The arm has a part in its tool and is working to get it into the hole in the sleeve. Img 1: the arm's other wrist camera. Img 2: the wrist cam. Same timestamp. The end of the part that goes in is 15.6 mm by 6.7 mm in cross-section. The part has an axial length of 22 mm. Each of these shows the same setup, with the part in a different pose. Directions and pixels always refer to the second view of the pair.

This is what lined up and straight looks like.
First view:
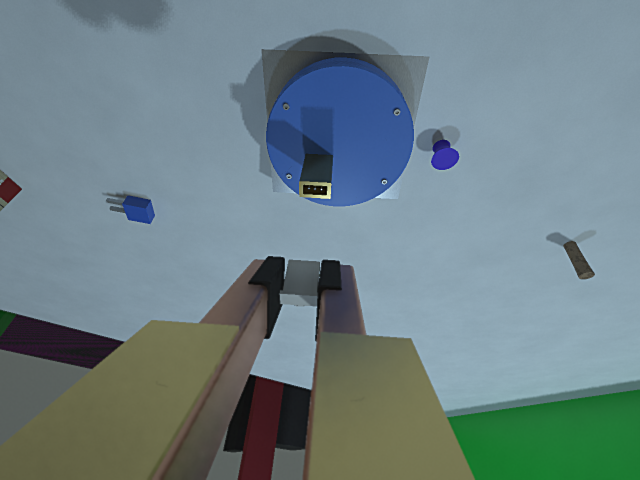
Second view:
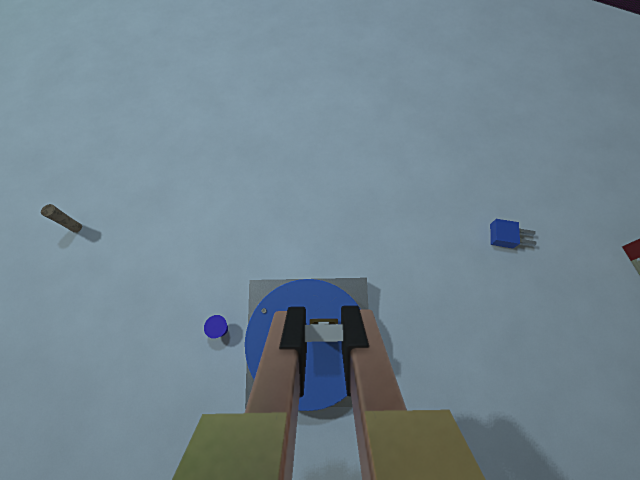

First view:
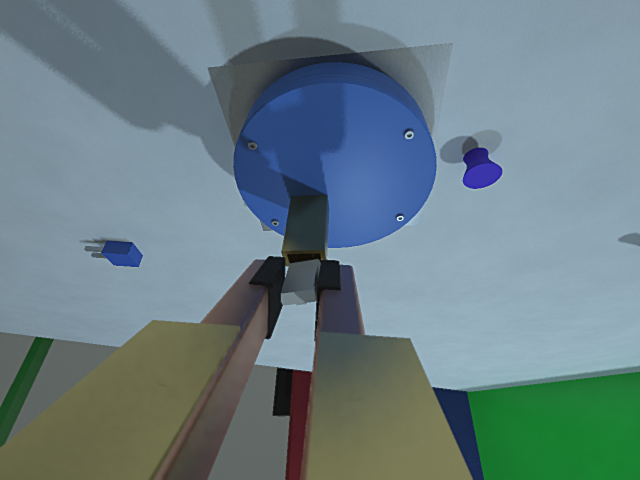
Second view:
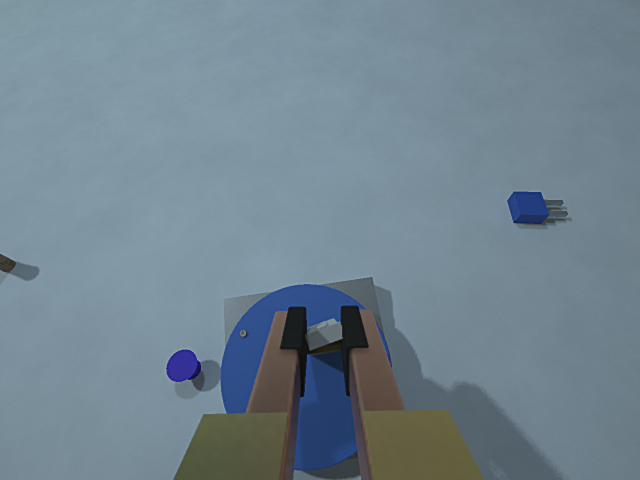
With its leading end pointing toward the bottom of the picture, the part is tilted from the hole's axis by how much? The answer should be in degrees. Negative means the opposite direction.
-13.2

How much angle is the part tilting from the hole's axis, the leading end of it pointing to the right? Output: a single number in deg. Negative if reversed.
-4.5

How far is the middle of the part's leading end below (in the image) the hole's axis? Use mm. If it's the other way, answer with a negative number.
-4.9

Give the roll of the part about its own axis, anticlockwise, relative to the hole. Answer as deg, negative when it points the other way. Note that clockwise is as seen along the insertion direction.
11.3
